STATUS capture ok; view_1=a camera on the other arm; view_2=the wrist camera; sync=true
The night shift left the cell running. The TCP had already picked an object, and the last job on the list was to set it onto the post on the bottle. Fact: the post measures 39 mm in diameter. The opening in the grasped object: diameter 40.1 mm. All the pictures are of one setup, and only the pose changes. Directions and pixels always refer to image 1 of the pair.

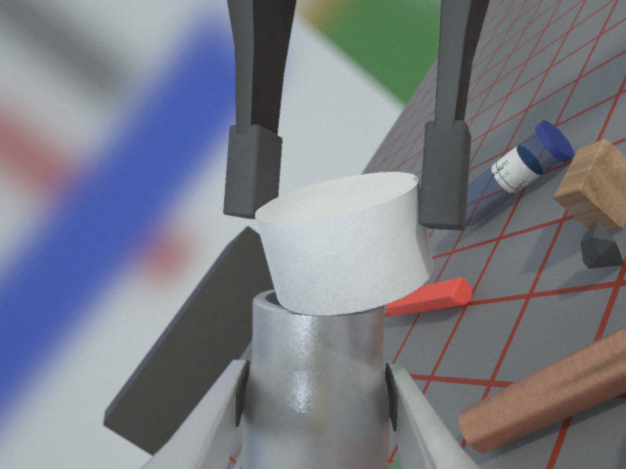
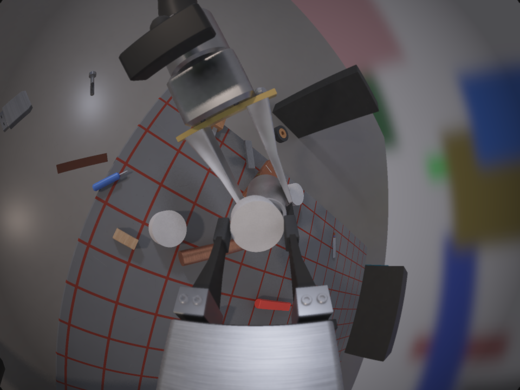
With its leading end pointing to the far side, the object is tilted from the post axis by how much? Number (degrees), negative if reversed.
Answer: 13
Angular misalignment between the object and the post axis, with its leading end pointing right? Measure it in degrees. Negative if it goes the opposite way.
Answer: 14
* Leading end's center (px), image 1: (354, 278)
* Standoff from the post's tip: 7.1 mm

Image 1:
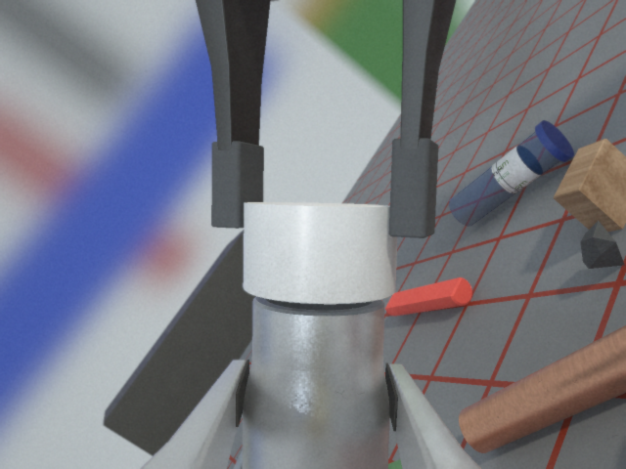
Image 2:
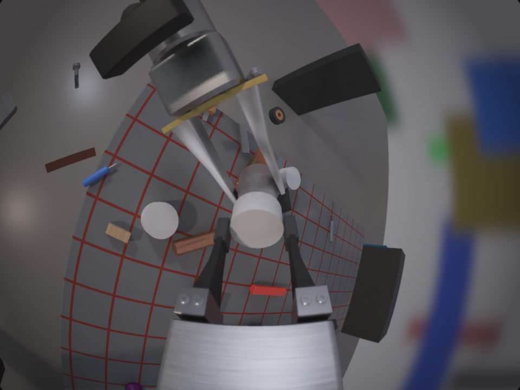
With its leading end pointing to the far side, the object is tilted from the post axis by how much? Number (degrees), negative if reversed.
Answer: 0
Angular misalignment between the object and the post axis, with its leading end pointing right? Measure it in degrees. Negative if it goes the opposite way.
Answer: 0
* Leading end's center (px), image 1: (319, 288)
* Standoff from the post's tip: 3.0 mm

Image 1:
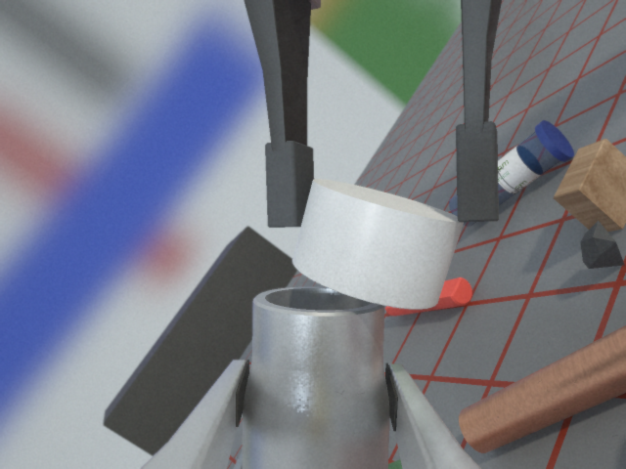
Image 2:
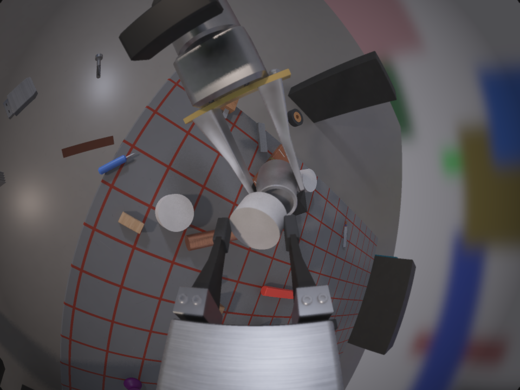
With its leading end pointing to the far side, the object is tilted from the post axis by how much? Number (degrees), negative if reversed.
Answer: 6
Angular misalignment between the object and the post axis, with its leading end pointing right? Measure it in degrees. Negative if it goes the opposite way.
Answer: -14
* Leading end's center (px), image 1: (364, 279)
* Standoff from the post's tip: 5.7 mm

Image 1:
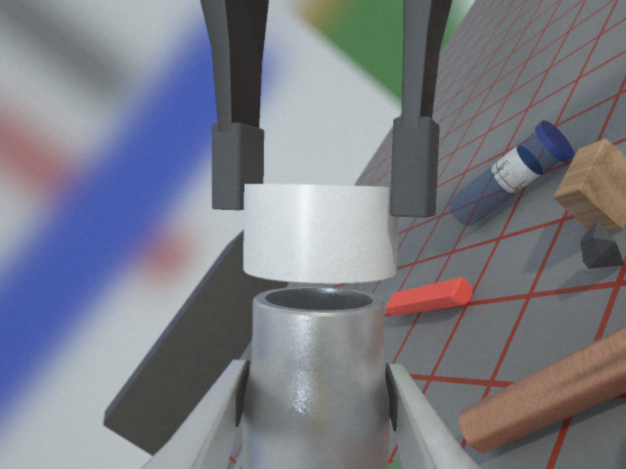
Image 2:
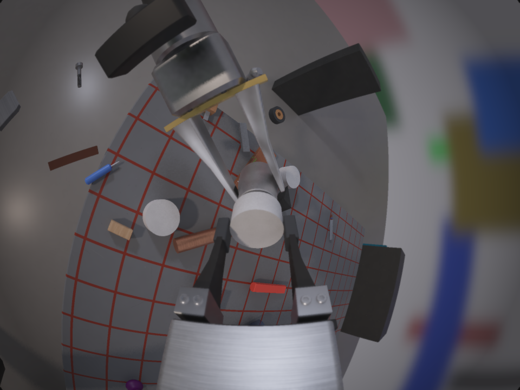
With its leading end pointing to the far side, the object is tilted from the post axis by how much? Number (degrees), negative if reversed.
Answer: 0
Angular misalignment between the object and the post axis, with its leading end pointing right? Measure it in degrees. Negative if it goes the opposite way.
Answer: 0
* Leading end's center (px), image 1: (319, 270)
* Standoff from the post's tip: 8.3 mm
